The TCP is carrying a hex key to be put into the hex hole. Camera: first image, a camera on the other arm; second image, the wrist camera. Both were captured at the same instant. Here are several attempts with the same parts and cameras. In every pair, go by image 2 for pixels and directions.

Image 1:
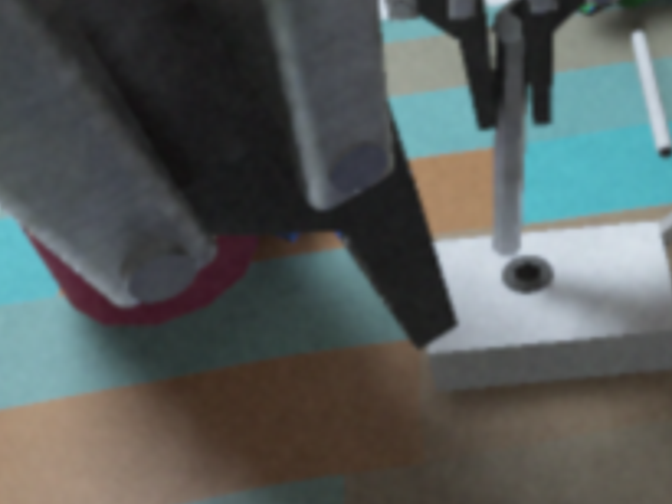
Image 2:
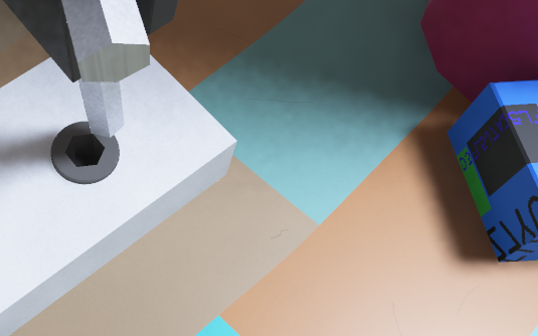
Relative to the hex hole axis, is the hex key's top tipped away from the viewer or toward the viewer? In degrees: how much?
Toward, 7°
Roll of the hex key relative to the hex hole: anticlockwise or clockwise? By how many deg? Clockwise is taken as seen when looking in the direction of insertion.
Clockwise, 24°
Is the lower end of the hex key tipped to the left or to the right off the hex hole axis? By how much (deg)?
Right, 4°
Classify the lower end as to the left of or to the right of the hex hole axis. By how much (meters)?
Right, 0.0055 m
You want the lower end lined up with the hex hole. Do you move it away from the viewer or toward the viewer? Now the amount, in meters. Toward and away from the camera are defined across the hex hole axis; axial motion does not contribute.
Toward, 0.0023 m
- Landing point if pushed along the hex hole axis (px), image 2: x=106, y=140

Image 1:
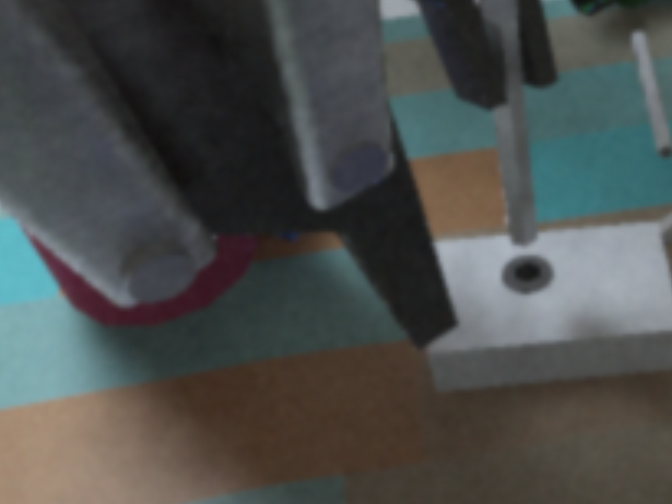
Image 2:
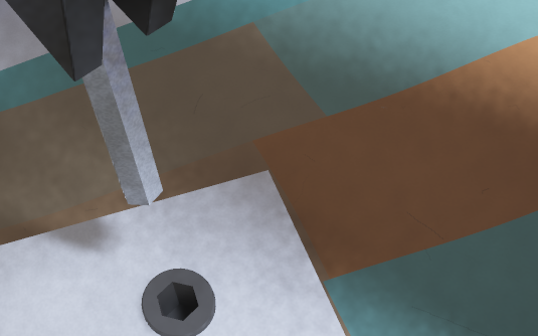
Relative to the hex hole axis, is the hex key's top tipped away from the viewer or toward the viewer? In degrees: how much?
Away, 2°
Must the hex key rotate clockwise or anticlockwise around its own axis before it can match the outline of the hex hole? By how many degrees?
Clockwise, 7°
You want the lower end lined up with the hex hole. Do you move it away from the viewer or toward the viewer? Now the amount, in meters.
Toward, 0.0127 m
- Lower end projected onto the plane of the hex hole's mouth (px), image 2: x=163, y=255
